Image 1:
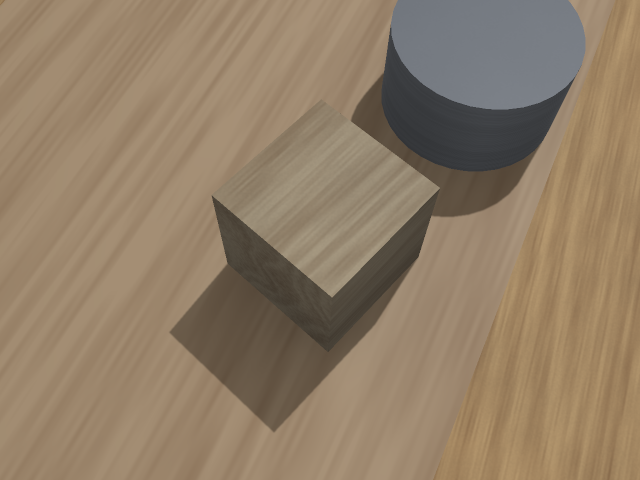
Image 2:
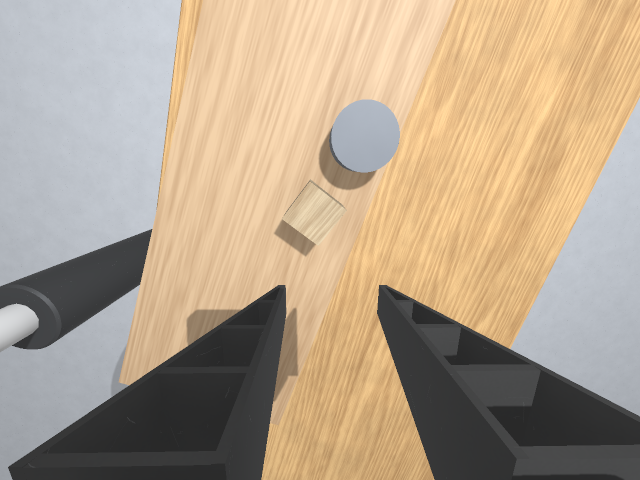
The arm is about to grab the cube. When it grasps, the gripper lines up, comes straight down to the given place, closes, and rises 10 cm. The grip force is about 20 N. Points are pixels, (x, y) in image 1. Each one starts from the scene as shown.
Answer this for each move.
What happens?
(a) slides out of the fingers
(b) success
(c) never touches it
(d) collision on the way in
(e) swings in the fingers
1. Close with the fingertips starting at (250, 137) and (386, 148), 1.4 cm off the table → d
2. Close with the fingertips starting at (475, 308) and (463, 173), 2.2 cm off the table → c
